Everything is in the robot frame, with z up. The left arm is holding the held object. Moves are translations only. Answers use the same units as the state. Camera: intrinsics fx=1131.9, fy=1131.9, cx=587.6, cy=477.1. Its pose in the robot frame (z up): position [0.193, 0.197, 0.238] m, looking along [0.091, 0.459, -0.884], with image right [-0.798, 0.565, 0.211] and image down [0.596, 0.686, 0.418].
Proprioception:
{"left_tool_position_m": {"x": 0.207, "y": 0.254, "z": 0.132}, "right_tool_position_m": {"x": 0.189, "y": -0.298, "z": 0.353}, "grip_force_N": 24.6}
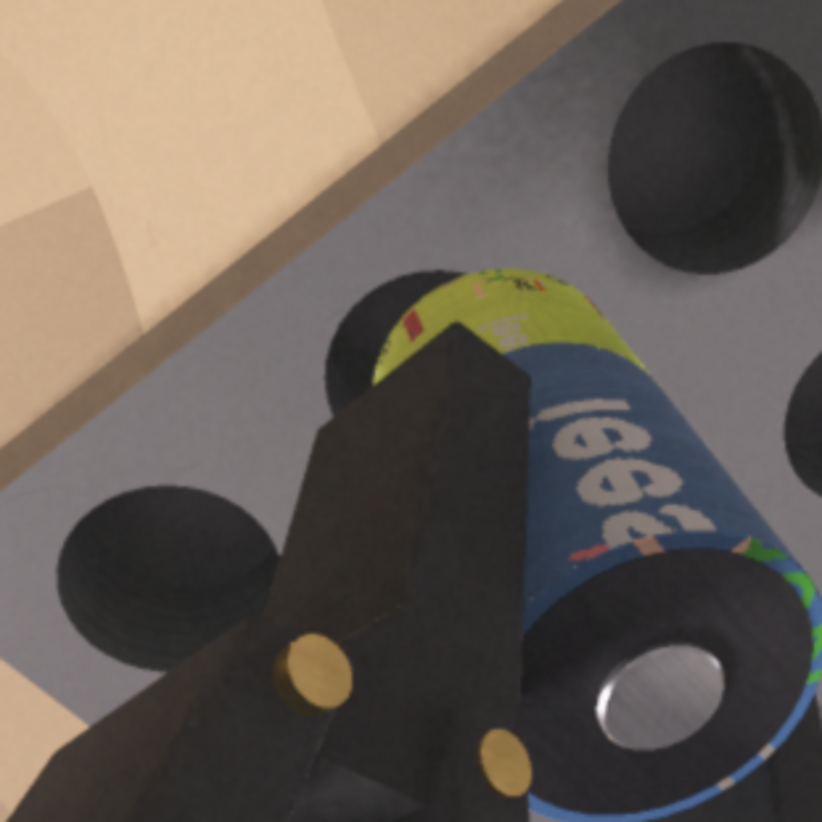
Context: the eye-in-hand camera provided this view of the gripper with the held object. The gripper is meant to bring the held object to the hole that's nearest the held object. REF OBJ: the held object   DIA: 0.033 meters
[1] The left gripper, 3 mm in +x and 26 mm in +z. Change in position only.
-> {"x": 0.003, "y": 0.000, "z": 0.026}

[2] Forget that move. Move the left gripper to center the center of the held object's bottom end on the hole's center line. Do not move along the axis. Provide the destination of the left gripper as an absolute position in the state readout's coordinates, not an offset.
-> {"x": 0.216, "y": 0.257, "z": 0.132}
